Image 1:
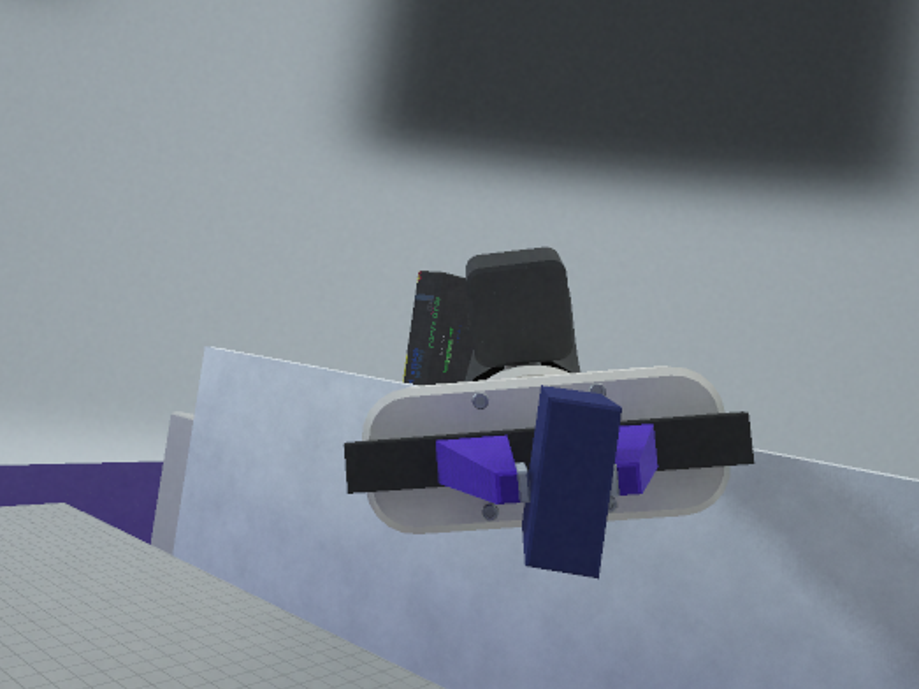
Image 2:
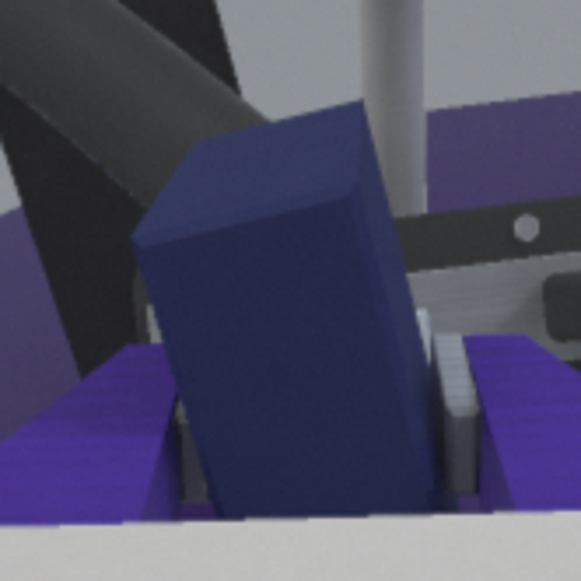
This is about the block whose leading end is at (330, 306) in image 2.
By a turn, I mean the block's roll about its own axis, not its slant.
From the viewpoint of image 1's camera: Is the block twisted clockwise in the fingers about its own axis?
yes
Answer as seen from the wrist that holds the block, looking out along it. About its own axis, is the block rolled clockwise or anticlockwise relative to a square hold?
anticlockwise
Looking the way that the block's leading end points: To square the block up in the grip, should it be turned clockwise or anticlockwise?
clockwise
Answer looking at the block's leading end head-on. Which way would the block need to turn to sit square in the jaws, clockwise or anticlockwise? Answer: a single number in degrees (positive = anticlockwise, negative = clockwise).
+13
